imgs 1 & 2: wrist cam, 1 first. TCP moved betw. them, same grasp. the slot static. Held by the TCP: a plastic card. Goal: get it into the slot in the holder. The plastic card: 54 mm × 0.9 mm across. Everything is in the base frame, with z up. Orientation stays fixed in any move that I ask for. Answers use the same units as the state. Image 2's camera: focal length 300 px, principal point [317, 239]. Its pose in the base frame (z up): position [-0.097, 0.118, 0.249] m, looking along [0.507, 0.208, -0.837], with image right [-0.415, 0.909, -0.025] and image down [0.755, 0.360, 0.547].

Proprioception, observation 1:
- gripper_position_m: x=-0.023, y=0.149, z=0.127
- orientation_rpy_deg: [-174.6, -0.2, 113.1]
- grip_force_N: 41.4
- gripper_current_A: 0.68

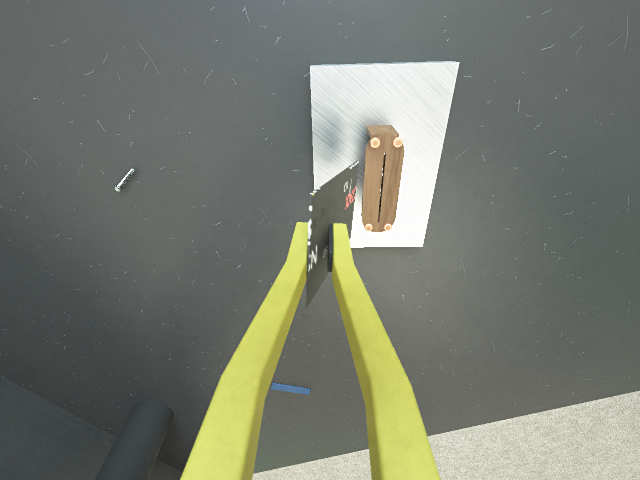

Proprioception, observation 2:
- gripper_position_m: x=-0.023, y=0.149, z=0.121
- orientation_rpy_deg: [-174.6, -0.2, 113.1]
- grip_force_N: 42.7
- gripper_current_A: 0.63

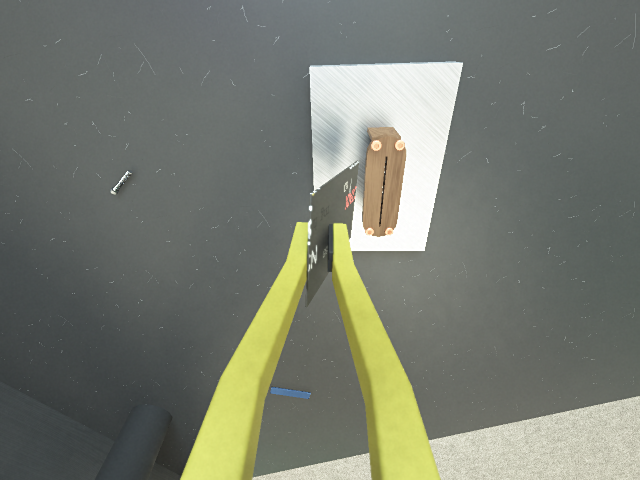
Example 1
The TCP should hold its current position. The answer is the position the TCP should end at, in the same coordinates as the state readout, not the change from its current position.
x=-0.023, y=0.149, z=0.121
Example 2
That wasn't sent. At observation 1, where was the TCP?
x=-0.023, y=0.149, z=0.127
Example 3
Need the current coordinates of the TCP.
x=-0.023, y=0.149, z=0.121
